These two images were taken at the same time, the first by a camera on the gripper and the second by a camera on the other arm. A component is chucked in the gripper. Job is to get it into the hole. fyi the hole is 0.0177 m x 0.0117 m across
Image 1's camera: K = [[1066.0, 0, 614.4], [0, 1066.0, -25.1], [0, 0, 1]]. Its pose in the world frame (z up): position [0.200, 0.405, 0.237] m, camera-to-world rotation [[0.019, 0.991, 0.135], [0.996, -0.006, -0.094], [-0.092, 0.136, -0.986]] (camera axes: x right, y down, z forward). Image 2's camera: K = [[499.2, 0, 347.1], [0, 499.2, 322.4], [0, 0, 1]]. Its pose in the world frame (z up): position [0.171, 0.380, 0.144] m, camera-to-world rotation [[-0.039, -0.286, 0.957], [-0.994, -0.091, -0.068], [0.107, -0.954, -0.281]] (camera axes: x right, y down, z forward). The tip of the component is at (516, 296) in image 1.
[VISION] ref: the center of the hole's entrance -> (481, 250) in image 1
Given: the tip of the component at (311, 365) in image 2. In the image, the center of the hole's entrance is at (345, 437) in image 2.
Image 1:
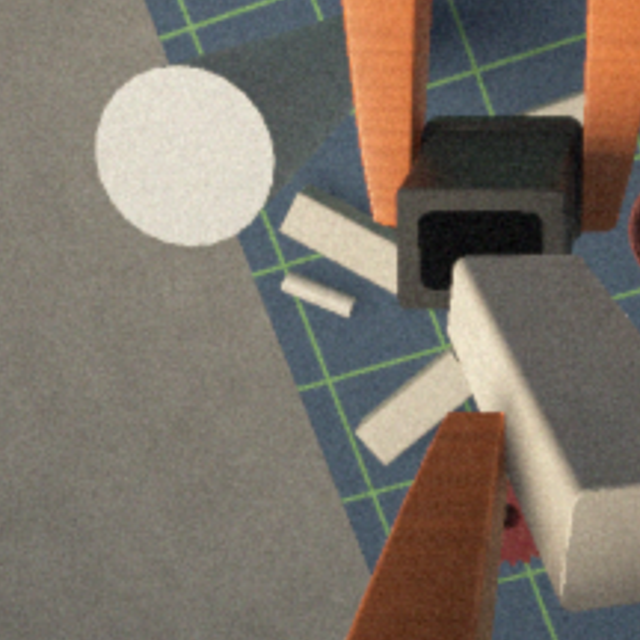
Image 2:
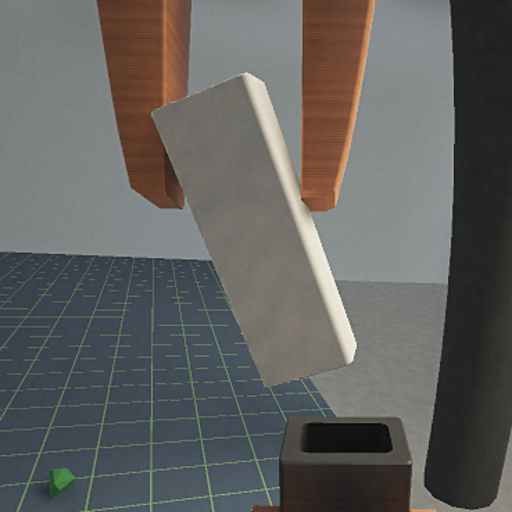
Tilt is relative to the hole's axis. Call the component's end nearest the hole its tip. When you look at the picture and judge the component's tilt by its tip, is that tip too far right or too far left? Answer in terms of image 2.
The tip is too far right.
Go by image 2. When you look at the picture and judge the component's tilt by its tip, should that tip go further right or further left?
The tip should go further left.
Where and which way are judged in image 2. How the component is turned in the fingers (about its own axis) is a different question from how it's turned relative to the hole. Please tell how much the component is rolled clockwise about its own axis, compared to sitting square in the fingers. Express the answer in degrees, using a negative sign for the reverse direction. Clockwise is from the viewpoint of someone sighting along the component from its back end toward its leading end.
7.2
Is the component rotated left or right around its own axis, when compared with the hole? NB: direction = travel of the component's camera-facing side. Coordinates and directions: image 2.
Left
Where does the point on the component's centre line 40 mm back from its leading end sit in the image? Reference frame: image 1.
(625, 482)
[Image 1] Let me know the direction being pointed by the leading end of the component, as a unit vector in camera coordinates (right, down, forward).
[-0.34, -0.15, 0.93]
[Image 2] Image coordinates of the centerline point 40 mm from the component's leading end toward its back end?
(229, 150)
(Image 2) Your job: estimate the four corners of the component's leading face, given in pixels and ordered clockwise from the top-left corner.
(277, 366), (357, 342), (352, 364), (262, 389)
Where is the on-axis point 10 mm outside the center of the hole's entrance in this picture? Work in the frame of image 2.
(346, 389)
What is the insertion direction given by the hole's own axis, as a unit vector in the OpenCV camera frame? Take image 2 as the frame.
[-0.02, 0.96, 0.27]
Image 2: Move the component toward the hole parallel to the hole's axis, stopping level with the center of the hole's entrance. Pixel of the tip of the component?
(312, 437)
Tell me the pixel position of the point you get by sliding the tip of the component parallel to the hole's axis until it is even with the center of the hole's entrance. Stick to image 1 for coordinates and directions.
(526, 249)
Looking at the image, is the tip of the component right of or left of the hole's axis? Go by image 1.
Right
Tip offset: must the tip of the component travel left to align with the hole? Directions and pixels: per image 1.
Yes
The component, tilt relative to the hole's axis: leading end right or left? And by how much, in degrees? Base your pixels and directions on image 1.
Left, 19.3 deg
